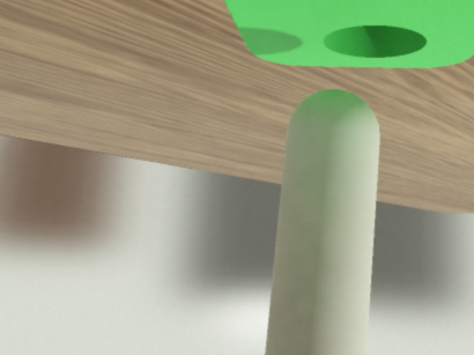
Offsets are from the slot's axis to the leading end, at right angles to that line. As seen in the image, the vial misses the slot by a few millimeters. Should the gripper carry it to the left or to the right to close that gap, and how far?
To the right, 6.3 mm
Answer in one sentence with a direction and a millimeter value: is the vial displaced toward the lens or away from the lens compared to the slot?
It is displaced 1.4 mm toward the lens.
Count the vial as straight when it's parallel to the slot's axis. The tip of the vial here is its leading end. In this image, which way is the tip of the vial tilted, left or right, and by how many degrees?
Right, 3 degrees
